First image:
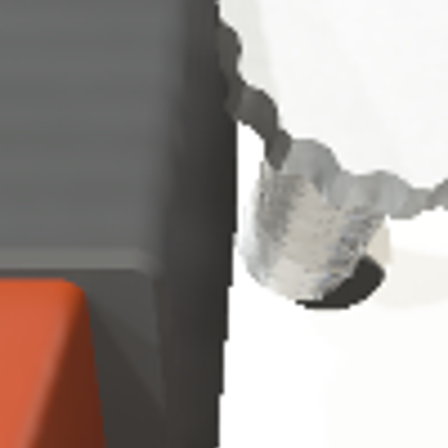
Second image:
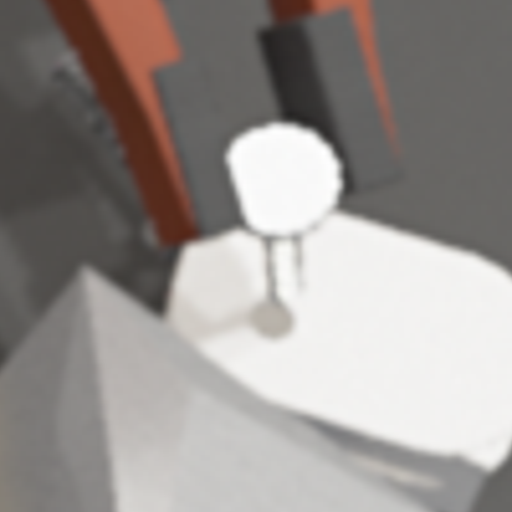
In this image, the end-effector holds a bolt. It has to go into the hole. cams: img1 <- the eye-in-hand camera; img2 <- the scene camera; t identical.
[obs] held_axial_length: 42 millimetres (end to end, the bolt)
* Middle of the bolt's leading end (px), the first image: [296, 242]
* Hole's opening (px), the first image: [328, 248]
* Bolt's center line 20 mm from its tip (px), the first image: [347, 141]
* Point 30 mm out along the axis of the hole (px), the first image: [310, 97]
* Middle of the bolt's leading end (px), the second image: [283, 283]
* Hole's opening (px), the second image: [273, 320]
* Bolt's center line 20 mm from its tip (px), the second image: [281, 235]
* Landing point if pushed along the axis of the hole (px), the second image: [276, 307]
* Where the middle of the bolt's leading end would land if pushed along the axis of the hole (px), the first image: [302, 279]
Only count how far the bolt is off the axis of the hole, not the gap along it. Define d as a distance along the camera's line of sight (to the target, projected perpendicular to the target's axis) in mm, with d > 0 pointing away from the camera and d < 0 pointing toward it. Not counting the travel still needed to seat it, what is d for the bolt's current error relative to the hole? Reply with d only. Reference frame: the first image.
-2
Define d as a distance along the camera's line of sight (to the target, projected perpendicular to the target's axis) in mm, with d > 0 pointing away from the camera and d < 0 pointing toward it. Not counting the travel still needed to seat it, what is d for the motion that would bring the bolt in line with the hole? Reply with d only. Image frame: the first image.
2
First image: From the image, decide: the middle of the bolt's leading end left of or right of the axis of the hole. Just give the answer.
Left
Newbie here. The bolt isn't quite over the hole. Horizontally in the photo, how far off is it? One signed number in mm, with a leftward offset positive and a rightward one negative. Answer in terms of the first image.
+2 mm
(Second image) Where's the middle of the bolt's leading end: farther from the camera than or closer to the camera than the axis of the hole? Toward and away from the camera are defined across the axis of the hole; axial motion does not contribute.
Farther
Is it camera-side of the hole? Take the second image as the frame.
No.
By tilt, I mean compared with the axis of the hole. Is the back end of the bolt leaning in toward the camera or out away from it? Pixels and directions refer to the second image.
toward
